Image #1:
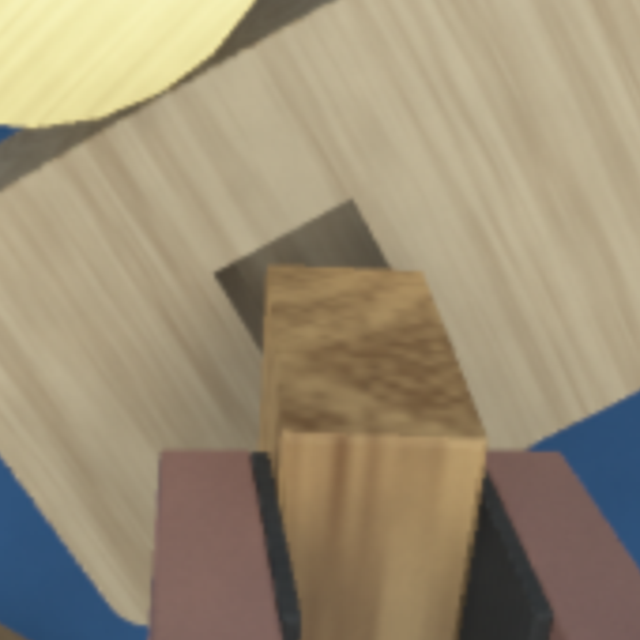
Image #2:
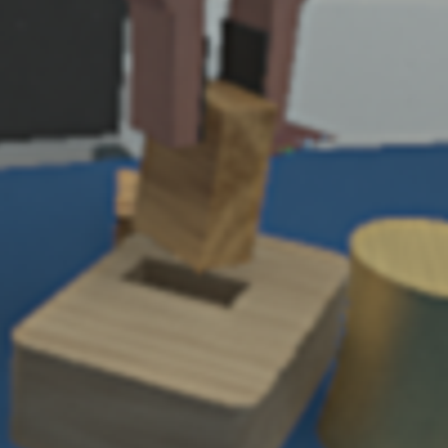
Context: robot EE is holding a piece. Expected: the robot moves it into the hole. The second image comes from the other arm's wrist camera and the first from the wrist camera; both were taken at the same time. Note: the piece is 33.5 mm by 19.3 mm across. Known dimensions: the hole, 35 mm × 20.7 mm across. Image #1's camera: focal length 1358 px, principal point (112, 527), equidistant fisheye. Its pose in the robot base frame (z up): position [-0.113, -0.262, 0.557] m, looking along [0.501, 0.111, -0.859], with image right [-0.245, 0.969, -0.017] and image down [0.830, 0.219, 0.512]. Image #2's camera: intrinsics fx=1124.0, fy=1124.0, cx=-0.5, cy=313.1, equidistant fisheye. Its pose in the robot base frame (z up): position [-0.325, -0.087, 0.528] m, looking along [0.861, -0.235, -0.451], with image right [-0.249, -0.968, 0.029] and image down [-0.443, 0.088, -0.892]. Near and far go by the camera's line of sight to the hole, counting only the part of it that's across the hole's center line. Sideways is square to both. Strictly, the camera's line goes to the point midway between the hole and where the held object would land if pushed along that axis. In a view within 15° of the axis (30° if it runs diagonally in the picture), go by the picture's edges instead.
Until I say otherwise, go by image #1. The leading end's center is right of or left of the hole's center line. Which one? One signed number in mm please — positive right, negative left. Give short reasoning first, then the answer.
Leading end at (336, 389), hole at (343, 342)
Gap along the axis ≈ 10.0 mm
Pushed straight in, it lands at (326, 358)
Its miss has a component of 21.2 px left
Scale that way ≈ 7.41 px/mm
Offset = 21.2 / 7.41 = 2.9 mm
Answer: -2.9

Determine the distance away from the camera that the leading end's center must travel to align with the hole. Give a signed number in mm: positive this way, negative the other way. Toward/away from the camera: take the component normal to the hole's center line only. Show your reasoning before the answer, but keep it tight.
Image #1: leading end at (336, 389), hole at (343, 342)
Image #2: leading end at (189, 246), hole at (185, 281)
Let g be the gap along the axis, d the offset away from image #1's camera, and s the offset to the right in image #1
s ≈ -2.9 mm
In image #1 it looks 5.3 mm out along the axis: 0.41 g + 0.91 d + 0.02 s = 5.3
In image #2 it looks 10.4 mm out along the axis: 0.91 g + 0.2 d - 0.36 s = 10.4
Solving: g = 10.0 mm, d = 1.4 mm
Answer: -1.4

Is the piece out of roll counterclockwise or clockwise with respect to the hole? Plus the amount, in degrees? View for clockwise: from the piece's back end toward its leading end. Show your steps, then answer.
Across its leading end, its midline runs from (266, 387) to (404, 392)
Matched to the hole, that would run from (274, 420) to (397, 358)
So it's rolled about 31° clockwise
Answer: clockwise, 31°
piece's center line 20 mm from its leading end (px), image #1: (348, 461)
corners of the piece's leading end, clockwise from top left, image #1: (272, 268), (415, 274), (393, 501), (261, 497)
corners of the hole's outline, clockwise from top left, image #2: (117, 279), (145, 256), (252, 283), (229, 309)
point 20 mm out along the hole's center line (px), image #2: (192, 218)
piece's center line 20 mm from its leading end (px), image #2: (199, 182)
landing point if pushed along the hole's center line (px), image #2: (186, 277)

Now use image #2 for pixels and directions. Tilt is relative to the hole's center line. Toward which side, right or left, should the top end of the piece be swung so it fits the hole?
left
